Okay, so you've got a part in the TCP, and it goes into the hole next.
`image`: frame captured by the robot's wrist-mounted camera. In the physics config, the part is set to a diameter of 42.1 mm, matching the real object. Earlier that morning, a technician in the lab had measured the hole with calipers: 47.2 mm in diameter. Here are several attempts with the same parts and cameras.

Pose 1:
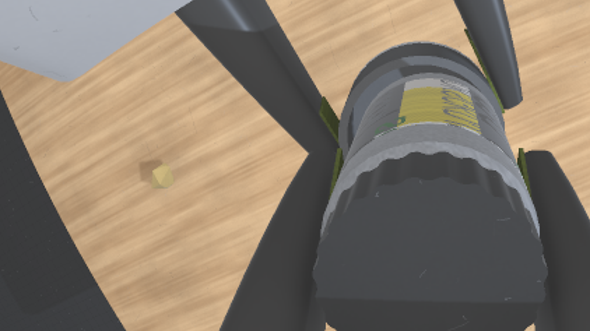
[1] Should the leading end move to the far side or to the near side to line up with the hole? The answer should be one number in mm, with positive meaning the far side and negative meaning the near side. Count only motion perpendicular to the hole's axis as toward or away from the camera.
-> 2.9

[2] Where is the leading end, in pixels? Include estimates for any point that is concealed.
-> [430, 141]

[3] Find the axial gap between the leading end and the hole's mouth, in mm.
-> 11.7 mm

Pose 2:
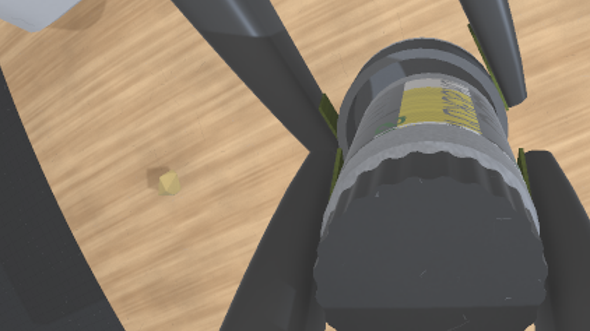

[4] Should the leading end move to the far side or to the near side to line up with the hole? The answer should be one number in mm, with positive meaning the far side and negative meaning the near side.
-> -0.1

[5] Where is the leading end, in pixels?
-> [430, 141]

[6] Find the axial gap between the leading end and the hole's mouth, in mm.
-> 7.6 mm
